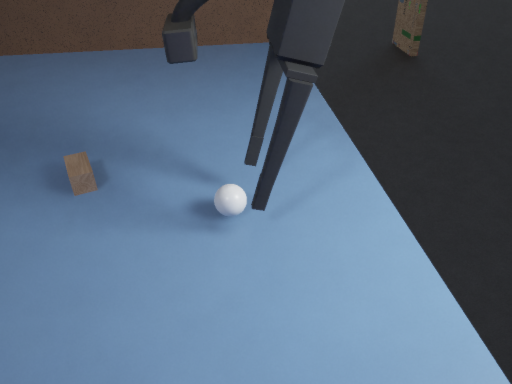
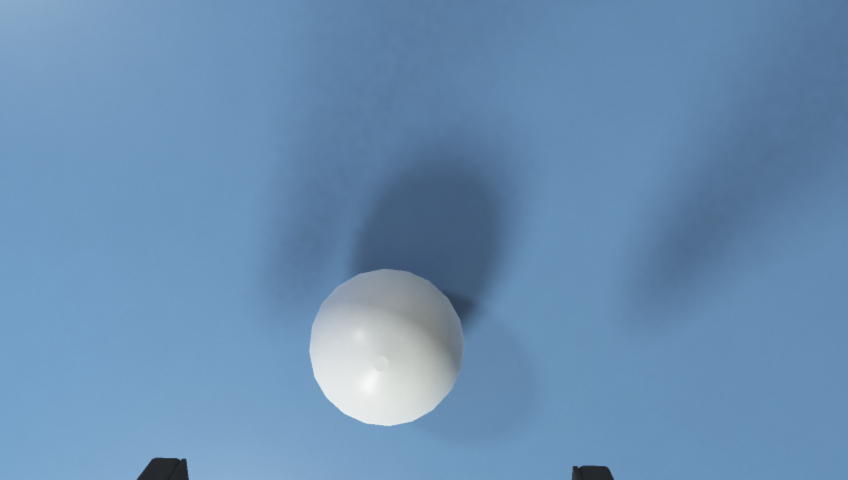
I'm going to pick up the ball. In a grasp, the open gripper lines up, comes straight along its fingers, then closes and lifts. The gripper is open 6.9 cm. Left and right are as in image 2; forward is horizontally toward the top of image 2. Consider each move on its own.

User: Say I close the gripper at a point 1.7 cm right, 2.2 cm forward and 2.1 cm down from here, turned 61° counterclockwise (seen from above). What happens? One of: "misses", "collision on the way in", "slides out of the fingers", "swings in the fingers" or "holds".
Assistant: slides out of the fingers

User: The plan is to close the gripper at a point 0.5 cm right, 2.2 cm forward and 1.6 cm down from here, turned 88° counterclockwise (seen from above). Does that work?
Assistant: Yes

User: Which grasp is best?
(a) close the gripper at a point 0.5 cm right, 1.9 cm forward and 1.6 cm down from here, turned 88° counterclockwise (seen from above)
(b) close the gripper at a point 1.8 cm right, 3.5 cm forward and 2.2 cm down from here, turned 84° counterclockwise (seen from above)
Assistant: (a)

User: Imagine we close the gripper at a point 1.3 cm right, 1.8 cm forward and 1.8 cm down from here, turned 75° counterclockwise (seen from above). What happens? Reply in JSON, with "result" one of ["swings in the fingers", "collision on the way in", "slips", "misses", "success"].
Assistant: {"result": "slips"}

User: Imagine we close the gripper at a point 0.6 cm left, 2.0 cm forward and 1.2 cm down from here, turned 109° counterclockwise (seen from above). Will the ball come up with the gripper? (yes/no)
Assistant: yes
